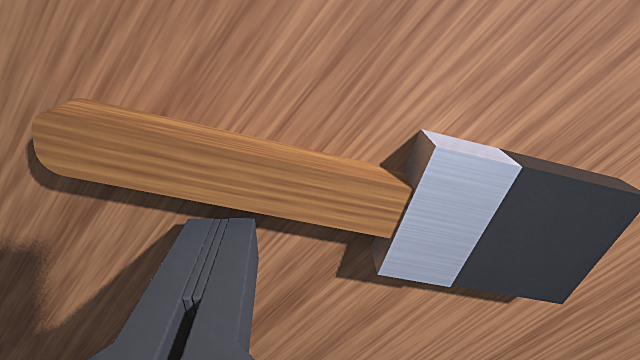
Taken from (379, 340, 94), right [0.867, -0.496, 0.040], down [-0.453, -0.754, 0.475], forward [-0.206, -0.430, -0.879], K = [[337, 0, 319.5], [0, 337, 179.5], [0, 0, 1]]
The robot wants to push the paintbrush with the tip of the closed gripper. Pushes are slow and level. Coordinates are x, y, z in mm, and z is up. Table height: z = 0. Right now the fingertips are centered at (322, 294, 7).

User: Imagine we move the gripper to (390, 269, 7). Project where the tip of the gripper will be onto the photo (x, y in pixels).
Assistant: (451, 202)

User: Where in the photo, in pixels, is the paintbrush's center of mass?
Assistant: (405, 206)

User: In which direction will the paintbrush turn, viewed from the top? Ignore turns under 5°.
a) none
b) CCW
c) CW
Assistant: a
